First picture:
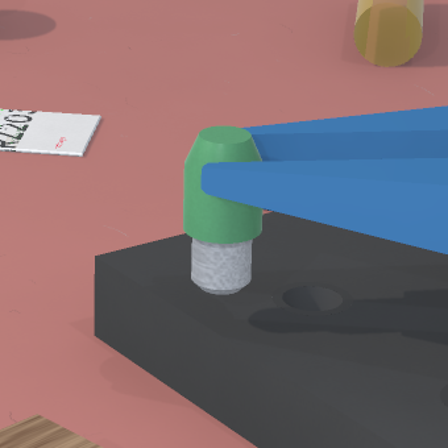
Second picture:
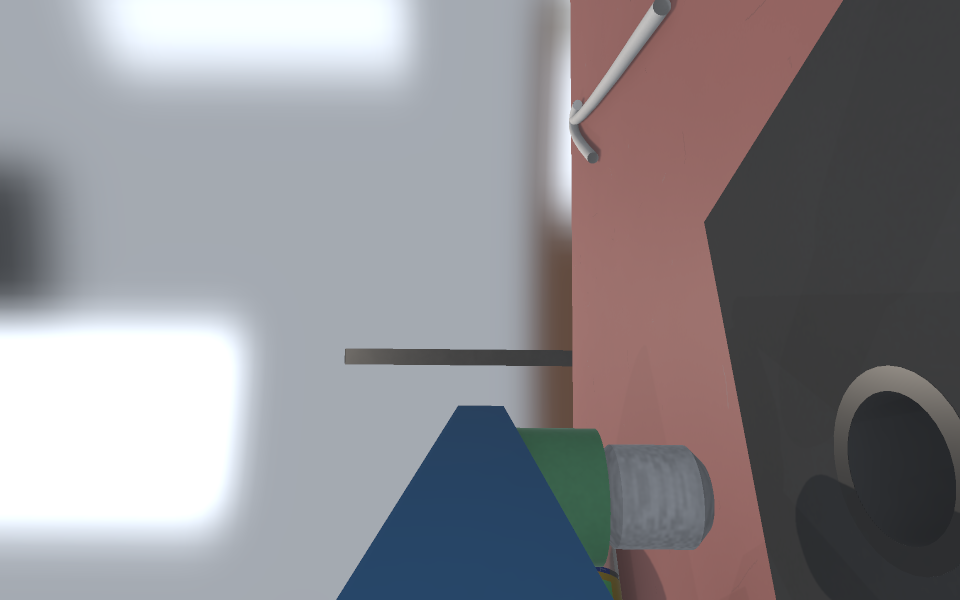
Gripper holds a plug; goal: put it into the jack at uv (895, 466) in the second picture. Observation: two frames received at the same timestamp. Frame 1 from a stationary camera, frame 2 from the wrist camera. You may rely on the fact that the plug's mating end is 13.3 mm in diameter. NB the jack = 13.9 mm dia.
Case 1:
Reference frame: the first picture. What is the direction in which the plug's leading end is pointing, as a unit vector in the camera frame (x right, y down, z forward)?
[0.00, 0.95, 0.32]

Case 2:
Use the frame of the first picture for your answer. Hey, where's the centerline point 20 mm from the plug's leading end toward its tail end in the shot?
[223, 202]

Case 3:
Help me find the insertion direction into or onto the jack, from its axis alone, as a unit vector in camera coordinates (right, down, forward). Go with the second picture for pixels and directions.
[1.00, 0.01, 0.00]

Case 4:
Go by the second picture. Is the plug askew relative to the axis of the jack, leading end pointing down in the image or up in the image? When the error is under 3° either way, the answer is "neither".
neither

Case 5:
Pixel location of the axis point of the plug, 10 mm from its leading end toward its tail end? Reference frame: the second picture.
[626, 495]

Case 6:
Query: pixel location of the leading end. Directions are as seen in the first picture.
[220, 285]

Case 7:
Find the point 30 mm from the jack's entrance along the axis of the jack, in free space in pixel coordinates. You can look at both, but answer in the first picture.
[317, 177]

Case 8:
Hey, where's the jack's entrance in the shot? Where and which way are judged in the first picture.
[312, 298]

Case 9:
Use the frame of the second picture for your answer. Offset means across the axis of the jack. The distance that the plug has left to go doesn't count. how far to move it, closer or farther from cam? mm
closer, 26 mm

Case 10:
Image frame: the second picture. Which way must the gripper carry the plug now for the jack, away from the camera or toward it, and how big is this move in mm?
Toward the camera, 26 mm.

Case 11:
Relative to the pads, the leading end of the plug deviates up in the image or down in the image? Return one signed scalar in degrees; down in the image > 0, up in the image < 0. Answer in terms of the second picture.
0

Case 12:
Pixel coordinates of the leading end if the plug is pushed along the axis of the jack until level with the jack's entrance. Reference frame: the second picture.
[768, 496]

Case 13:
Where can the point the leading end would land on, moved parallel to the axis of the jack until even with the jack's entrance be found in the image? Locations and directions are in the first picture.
[219, 323]

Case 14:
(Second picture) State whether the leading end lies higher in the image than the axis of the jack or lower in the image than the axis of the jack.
Lower

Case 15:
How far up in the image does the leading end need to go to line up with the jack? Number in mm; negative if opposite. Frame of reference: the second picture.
3

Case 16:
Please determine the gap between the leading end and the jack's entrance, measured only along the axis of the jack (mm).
9

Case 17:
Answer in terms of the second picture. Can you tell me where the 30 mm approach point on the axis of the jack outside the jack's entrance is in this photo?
[572, 463]

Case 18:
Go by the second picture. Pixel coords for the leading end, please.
[700, 496]
